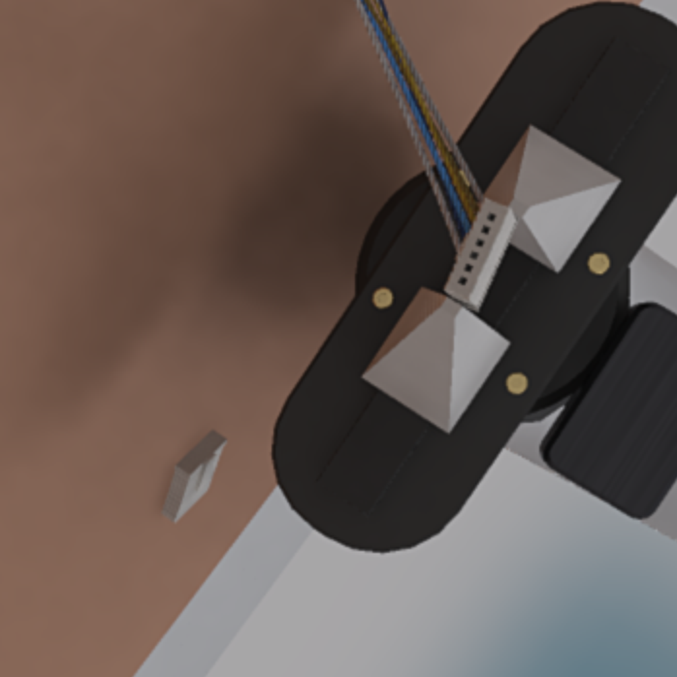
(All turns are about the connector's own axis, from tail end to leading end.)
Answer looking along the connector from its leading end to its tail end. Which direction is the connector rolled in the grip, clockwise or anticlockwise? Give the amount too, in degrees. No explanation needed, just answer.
anticlockwise, 9.8°
